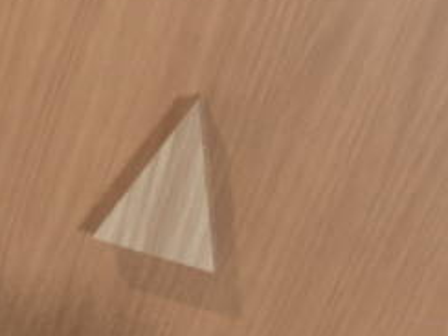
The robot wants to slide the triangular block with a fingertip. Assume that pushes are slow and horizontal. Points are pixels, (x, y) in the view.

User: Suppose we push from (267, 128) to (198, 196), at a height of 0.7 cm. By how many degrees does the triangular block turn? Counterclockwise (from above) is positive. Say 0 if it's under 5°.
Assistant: 0
